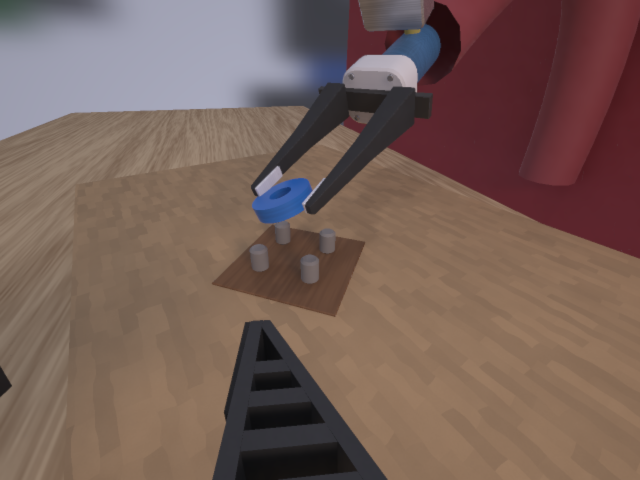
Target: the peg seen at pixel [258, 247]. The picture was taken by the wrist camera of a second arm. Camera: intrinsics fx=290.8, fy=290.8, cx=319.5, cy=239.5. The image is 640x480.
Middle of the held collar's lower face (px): [286, 206]
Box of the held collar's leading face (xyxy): [259, 191, 314, 223]
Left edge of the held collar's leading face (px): [259, 218]
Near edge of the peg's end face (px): [258, 251]
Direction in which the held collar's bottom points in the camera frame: [0.35, 0.79, 0.50]
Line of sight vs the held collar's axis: 68.6°
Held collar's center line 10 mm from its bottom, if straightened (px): [285, 192]
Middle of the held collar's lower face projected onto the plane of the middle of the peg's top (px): [289, 266]
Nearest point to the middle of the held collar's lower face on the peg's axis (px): [251, 191]
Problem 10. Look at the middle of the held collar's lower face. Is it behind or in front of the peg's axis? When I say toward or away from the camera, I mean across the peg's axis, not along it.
In front
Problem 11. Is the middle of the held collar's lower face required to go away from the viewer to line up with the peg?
Yes
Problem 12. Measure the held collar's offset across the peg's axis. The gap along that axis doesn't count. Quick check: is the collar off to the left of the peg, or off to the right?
It's off to the right.
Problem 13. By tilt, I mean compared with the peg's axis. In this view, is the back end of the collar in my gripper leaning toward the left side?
Yes
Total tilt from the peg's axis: 21.1°
